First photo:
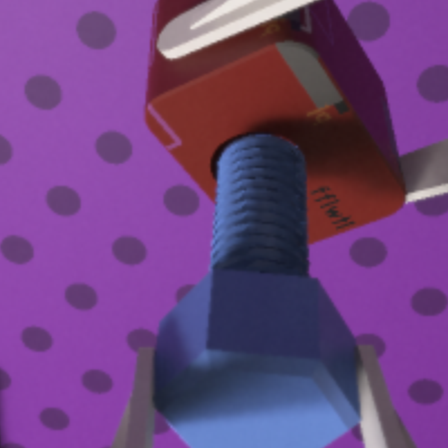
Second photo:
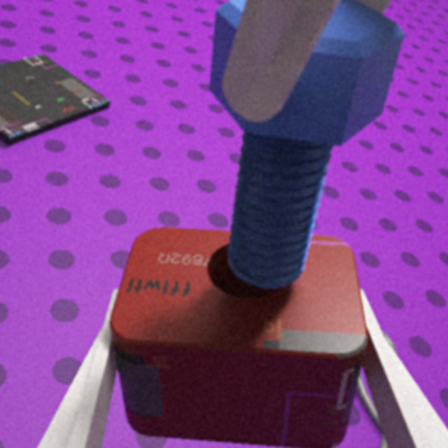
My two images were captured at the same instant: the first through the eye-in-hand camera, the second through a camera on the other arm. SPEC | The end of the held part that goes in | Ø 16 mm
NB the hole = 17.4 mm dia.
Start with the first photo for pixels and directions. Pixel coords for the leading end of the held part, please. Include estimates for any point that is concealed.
x=262, y=166

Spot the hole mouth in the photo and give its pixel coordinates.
x=256, y=165

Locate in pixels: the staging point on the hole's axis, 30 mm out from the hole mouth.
x=263, y=299

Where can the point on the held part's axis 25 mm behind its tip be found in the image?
x=259, y=273

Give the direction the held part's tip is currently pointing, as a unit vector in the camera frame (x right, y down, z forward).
[0.07, -0.64, 0.77]

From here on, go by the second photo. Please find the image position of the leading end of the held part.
x=265, y=262

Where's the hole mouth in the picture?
x=247, y=267

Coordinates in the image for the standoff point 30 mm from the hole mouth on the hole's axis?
x=251, y=147

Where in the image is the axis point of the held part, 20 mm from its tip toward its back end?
x=280, y=181

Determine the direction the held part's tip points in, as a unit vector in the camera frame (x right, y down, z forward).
[-0.08, 0.82, 0.57]

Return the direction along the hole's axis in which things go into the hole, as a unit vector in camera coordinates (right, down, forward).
[0.02, 0.82, 0.58]

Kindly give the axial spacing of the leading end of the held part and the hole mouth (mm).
4.7

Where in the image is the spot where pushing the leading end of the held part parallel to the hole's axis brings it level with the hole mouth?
x=264, y=278

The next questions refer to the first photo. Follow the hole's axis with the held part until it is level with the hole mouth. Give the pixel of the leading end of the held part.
x=261, y=147

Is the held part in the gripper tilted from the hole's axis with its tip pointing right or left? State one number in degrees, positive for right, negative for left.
+3

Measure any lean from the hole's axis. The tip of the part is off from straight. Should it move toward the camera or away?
toward

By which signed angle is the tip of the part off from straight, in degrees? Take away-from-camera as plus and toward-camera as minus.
+4°

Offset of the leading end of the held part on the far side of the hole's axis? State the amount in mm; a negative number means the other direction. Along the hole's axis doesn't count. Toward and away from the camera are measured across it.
-4.6
